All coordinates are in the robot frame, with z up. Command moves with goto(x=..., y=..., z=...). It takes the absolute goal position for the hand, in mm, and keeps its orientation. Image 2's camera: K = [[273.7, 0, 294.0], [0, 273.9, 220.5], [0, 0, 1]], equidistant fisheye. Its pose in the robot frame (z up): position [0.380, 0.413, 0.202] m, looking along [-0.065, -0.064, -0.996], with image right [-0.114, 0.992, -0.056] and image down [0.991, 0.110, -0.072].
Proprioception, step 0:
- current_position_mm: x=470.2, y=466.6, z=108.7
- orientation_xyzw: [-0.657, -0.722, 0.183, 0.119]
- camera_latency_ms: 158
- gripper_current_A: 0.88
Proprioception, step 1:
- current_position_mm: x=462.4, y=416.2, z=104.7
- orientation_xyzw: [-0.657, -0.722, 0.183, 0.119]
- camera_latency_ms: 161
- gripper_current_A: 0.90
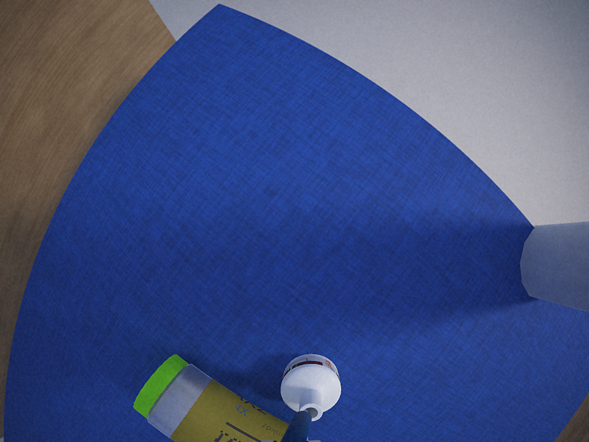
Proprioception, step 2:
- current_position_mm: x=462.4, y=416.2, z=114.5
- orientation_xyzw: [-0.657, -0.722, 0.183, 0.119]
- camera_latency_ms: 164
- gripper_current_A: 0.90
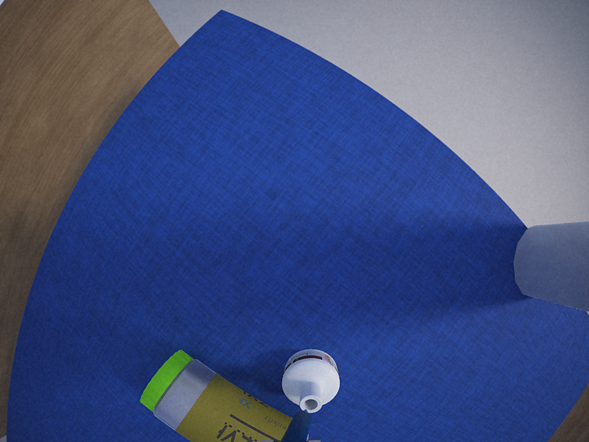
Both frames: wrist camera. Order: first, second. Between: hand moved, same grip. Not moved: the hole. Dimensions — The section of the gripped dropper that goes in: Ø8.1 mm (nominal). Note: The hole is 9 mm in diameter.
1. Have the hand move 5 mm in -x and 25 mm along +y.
goto(x=457.4, y=441.2, z=114.5)

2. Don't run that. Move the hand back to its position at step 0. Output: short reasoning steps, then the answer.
Now at x=462.4, y=416.2, z=114.5
Move by x=7.8, y=50.4, z=-5.8
x: 462.4 + 7.8 = 470.2
y: 416.2 + 50.4 = 466.6
z: 114.5 - 5.8 = 108.7
Final answer: goto(x=470.2, y=466.6, z=108.7)
